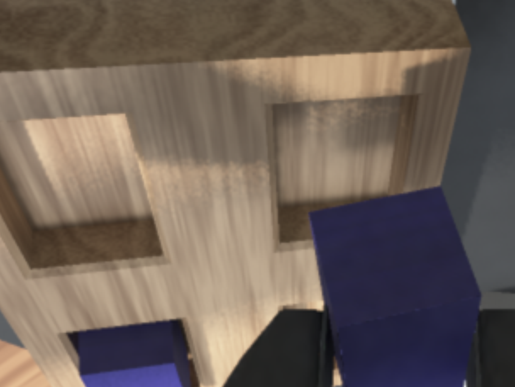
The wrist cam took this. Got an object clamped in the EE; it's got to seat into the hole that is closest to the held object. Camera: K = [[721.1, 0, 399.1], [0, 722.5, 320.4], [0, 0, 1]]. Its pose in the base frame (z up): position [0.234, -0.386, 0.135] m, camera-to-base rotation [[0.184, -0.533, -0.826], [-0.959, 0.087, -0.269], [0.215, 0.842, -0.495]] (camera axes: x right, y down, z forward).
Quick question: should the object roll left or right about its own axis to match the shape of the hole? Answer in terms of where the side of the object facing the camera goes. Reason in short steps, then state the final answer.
Across its leading end, its midline runs from [318, 273] to [435, 248]
Matched to the hole, that would run from [318, 269] to [434, 252]
So it's rolled about 6° left
Final answer: right
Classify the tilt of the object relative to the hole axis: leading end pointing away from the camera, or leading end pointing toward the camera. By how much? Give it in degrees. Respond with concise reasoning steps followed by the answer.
Leading end at [377, 261]
20 mm back along its center line: [405, 355]
If it were straight, that would be at [401, 355]
The difference has a component of 0.6 px away from the camera
At about 2.68 px/mm, that's 0.6 / 2.68 = 0.2 mm
Its back end leans asin(0.2 / 20) = 1° that way, so its leading end points toward the camera
Final answer: 1° toward
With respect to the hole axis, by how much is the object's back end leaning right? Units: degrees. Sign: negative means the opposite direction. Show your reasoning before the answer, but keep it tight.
Leading end at [377, 261]
20 mm back along its center line: [405, 355]
If it were straight, that would be at [401, 355]
The difference has a component of 4.4 px right
At about 5.88 px/mm, that's 4.4 / 5.88 = 0.7 mm
Its back end leans asin(0.7 / 20) = 2° that way, so its leading end points left
Final answer: +2
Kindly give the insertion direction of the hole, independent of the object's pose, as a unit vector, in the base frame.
[0.00, 0.00, -1.00]
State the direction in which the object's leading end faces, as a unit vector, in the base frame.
[0.00, 0.04, -1.00]
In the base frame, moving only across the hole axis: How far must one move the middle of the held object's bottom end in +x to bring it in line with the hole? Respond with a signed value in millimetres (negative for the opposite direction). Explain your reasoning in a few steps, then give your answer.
Move right ≈ -2.8 mm, along [0.29, -0.96, 0.00]
Move away from the camera ≈ 5.8 mm, along [-0.96, -0.29, 0.00]
x: -2.8 × 0.29 + 5.8 × -0.96 = -6.4 mm
Final answer: -6.4
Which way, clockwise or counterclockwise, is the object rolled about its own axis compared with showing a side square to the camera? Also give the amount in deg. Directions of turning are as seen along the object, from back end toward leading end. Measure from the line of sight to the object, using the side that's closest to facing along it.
8° clockwise
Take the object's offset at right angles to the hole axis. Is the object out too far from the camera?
No
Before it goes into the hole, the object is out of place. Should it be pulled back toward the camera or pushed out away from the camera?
Pushed out
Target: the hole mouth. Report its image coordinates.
[343, 181]
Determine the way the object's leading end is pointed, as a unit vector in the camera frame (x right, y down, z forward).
[-0.25, -0.84, 0.49]
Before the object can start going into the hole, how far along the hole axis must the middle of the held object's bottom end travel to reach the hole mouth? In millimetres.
25.6 mm
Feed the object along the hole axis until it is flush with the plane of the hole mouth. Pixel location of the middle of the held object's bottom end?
[352, 159]
